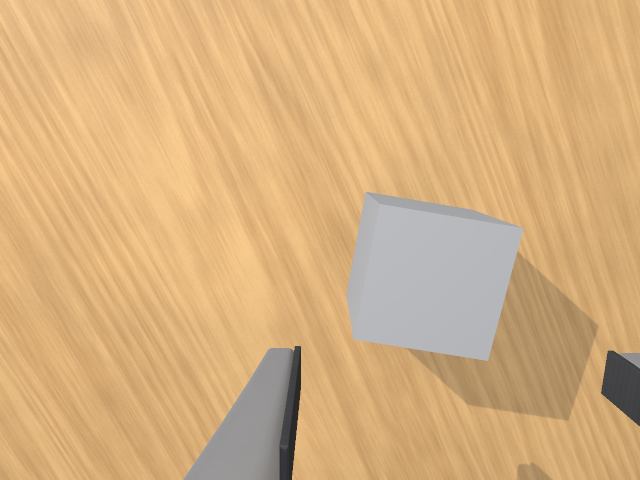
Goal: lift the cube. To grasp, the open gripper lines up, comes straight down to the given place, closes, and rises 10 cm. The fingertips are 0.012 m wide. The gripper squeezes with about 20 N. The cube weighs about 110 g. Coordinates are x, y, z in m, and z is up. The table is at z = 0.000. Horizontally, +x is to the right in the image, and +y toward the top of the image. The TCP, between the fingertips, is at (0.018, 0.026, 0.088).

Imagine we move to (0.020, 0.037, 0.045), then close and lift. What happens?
It's held firmly, and lifts cleanly.

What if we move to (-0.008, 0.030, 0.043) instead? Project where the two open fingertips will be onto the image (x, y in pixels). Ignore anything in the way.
(238, 297) and (453, 300)

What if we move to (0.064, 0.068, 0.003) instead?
(416, 183) and (594, 185)

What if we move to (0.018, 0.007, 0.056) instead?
(306, 371) and (533, 375)
